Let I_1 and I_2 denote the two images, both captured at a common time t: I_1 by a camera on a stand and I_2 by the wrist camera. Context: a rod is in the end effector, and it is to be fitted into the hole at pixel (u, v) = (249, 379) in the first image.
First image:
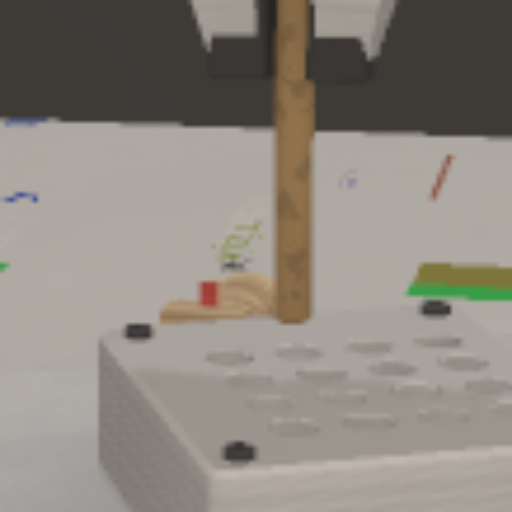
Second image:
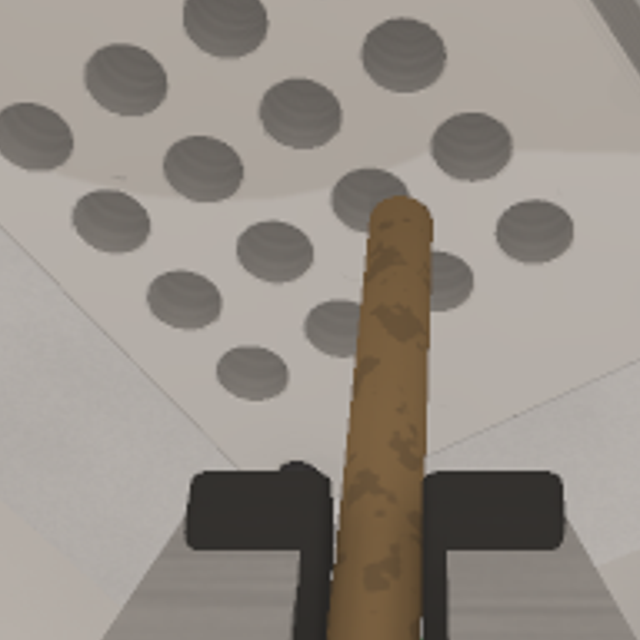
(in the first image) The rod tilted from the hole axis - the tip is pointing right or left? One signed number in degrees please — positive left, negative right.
-1
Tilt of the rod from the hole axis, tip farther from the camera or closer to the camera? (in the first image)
Farther
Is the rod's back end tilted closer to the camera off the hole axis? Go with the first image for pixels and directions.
Yes
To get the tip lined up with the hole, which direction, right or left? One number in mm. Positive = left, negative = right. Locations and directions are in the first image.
6.0
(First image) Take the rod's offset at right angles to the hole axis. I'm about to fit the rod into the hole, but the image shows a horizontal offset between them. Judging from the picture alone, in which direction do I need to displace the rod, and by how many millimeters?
Left, 6.0 mm.
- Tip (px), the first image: (292, 318)
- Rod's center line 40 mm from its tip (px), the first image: (295, 45)
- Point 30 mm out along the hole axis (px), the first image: (254, 180)
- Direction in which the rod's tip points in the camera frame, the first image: [0.05, 0.91, 0.42]
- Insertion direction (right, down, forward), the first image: [0.03, 0.92, 0.39]
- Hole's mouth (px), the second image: (471, 149)
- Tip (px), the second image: (401, 221)
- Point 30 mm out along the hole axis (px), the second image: (470, 368)
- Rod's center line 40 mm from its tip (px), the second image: (377, 576)
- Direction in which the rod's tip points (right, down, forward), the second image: [0.02, -0.52, 0.85]
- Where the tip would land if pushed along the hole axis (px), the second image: (406, 160)
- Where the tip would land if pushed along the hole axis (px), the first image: (290, 381)
